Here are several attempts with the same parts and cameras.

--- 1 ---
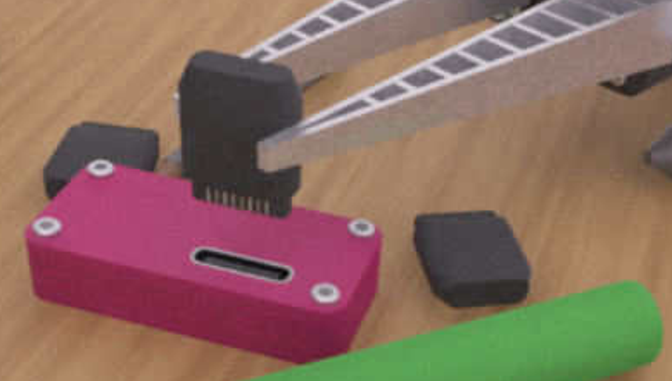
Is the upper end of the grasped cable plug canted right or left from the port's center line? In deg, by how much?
0°
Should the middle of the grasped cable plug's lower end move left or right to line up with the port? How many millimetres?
0.1 mm left
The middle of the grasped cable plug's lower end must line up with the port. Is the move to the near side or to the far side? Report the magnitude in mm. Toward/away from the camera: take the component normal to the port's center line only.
0.2 mm to the far side
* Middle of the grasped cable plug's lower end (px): (241, 204)
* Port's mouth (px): (242, 264)
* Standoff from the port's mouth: 17.7 mm

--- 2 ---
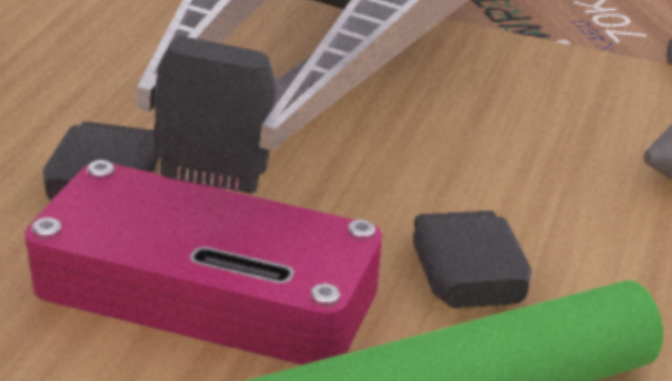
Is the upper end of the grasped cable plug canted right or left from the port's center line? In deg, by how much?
5° right
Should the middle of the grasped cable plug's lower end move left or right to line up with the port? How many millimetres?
7.5 mm right
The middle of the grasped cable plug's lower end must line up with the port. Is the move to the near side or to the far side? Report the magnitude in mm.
17.8 mm to the near side
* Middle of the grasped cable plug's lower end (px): (209, 180)
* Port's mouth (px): (242, 264)
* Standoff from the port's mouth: 12.6 mm

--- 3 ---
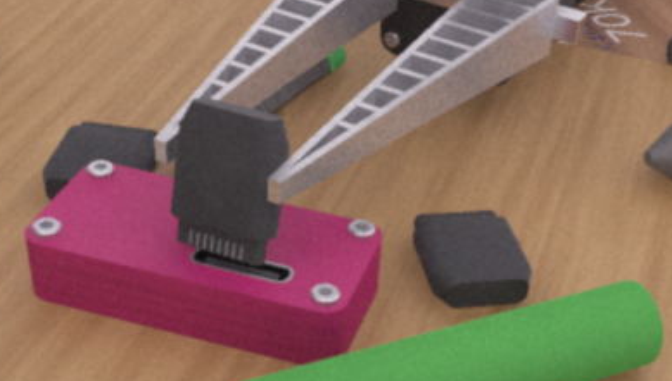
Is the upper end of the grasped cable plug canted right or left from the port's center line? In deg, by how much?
8° right
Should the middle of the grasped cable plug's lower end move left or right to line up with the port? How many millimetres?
5.2 mm right
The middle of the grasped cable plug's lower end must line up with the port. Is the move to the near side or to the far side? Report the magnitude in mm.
2.4 mm to the near side
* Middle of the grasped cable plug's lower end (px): (220, 251)
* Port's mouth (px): (242, 264)
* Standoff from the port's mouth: 2.2 mm

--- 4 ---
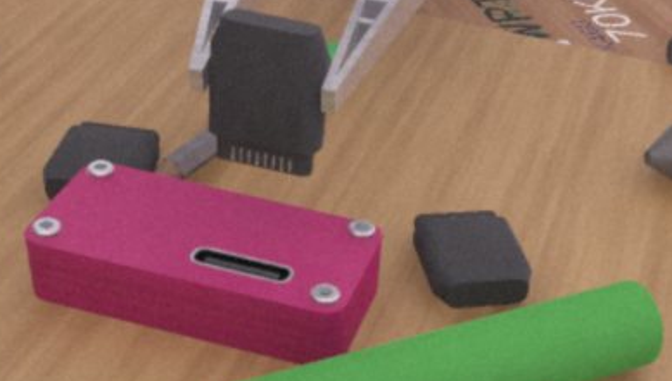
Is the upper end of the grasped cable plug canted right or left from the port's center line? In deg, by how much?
2° right
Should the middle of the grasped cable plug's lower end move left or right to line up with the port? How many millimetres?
5.4 mm left
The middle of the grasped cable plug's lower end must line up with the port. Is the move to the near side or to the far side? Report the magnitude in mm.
13.6 mm to the near side
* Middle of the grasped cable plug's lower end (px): (264, 164)
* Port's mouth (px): (242, 264)
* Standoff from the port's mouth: 20.1 mm

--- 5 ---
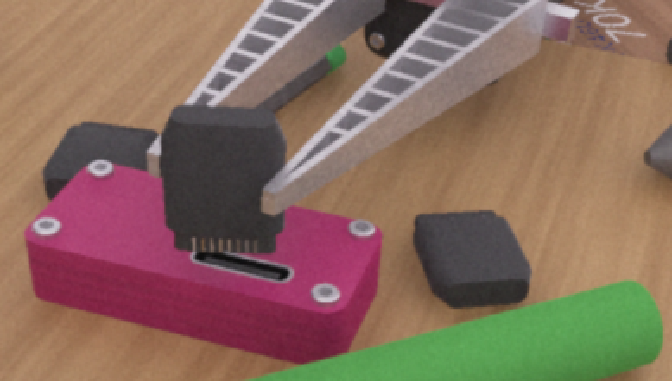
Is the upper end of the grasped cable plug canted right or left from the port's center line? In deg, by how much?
0°
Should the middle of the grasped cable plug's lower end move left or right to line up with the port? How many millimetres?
3.8 mm right
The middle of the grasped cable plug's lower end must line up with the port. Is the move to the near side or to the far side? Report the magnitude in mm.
2.7 mm to the far side
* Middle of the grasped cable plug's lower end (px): (225, 247)
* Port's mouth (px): (242, 264)
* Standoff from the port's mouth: 7.2 mm

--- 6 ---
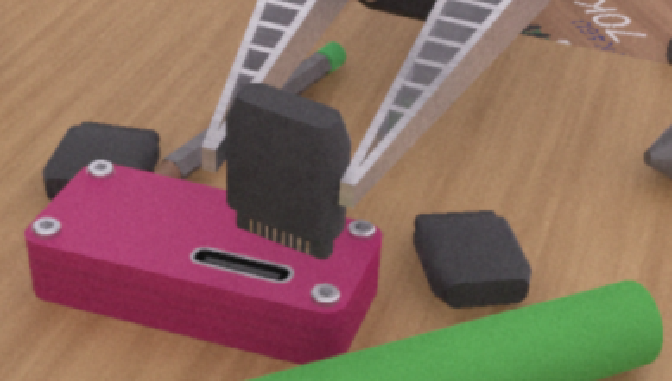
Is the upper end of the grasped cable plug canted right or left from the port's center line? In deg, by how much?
1° right
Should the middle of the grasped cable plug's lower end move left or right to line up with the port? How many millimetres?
9.9 mm left
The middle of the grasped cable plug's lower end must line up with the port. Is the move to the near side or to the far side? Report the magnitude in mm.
13.7 mm to the far side
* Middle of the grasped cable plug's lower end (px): (284, 238)
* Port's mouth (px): (242, 264)
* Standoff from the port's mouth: 17.6 mm

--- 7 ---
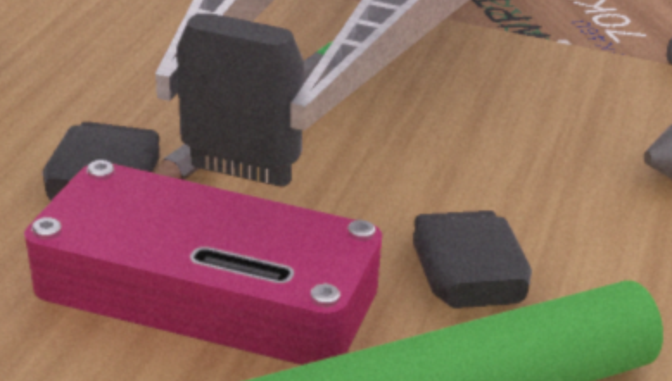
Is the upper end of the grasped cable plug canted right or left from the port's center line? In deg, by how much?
0°
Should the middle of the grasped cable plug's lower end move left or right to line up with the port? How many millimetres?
0.0 mm
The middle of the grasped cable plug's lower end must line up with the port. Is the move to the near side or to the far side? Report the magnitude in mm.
0.0 mm
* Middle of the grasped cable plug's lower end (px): (241, 172)
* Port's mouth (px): (242, 264)
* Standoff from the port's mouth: 26.1 mm

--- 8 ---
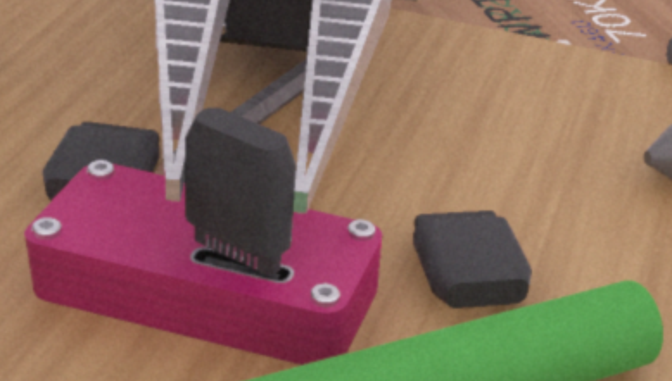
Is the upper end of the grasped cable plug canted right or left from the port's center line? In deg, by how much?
2° right
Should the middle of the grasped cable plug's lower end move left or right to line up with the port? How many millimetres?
1.2 mm right
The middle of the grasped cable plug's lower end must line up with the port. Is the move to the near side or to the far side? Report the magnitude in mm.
2.4 mm to the near side
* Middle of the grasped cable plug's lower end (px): (237, 253)
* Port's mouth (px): (242, 264)
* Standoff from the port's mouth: 1.5 mm
